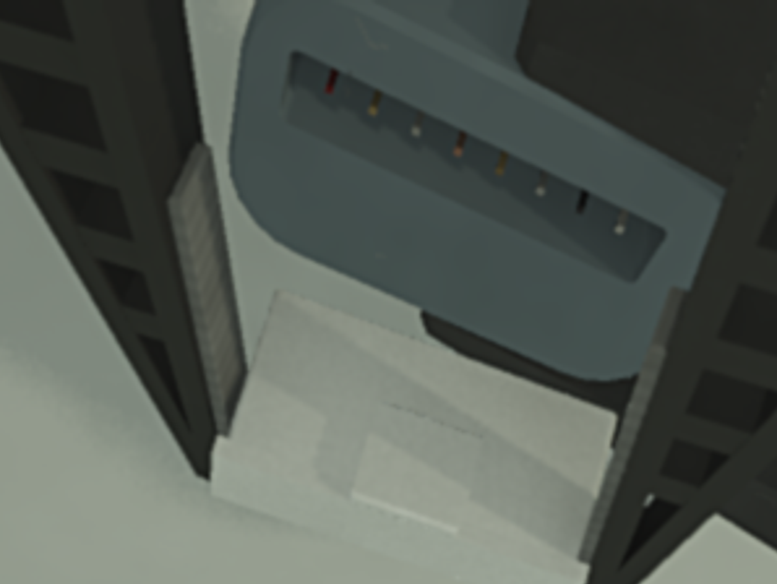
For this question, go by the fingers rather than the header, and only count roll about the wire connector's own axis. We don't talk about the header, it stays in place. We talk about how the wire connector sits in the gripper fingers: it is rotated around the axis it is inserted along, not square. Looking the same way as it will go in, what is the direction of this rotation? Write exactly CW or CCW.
CW
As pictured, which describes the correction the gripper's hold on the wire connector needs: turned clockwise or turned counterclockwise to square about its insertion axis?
It needs to be turned counterclockwise.
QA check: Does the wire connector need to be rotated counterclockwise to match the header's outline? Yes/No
No
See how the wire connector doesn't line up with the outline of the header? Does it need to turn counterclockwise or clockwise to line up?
clockwise
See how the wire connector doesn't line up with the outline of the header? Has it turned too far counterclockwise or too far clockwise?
counterclockwise
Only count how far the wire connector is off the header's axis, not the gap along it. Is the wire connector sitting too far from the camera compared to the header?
Yes
